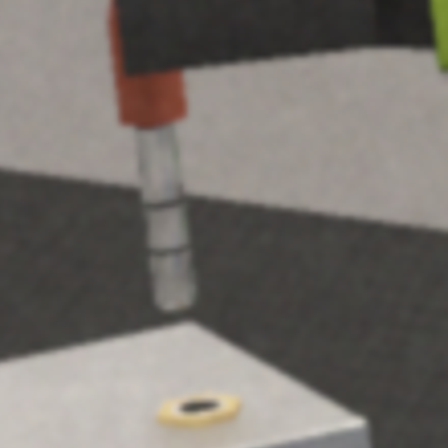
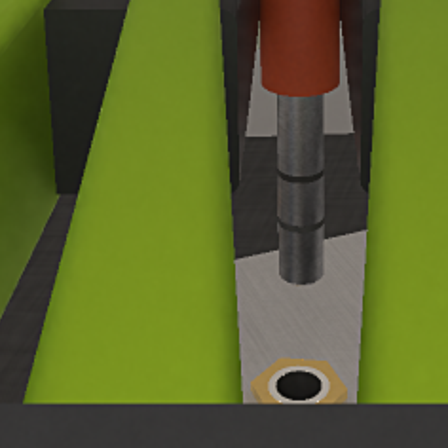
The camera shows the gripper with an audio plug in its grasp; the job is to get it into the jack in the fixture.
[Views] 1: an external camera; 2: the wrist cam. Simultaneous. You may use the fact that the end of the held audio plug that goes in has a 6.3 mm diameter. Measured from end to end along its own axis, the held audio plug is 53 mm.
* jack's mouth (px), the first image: (198, 406)
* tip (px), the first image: (176, 305)
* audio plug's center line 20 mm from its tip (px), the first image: (161, 182)
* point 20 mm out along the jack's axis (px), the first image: (183, 285)
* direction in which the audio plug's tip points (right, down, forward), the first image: [0.15, 0.96, 0.24]
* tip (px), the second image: (301, 277)
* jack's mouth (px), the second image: (298, 385)
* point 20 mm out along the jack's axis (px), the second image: (298, 263)
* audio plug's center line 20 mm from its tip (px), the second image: (300, 149)
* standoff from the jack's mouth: 16.7 mm
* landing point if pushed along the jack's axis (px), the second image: (301, 378)
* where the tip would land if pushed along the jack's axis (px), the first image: (189, 406)

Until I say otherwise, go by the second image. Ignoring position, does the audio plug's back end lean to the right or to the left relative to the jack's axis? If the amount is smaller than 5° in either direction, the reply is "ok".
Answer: ok

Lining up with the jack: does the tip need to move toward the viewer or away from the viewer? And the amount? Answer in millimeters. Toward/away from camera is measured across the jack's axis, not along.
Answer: 1.6 mm toward

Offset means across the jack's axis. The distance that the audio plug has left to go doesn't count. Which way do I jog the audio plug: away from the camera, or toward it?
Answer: toward

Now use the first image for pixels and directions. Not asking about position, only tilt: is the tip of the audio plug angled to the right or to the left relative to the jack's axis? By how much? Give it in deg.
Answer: 0°
